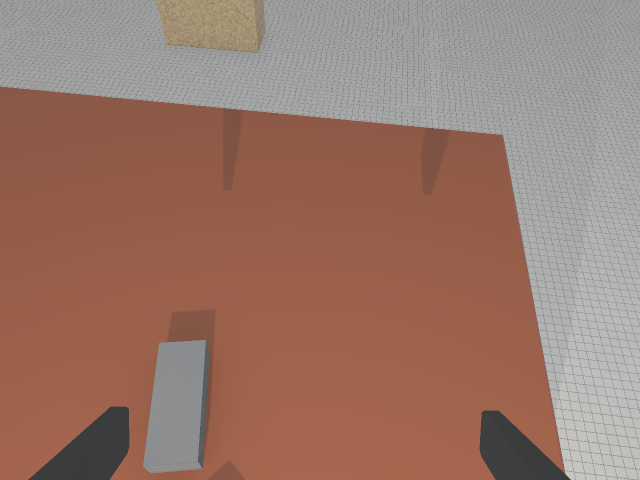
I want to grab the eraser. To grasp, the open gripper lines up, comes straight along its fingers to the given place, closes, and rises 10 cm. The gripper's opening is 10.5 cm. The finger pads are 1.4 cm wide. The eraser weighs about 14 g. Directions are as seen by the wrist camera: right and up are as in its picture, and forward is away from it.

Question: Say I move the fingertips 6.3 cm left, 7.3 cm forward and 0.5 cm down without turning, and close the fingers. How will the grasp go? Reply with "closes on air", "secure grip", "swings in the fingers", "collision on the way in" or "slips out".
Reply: closes on air

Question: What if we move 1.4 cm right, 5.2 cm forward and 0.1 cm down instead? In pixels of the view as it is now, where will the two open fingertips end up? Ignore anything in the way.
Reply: (213, 379) and (472, 382)

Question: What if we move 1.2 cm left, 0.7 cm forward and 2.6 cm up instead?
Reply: (99, 335) and (434, 339)

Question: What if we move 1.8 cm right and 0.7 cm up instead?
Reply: (190, 403) and (540, 407)

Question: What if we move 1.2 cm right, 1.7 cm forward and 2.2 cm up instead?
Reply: (184, 341) and (499, 345)
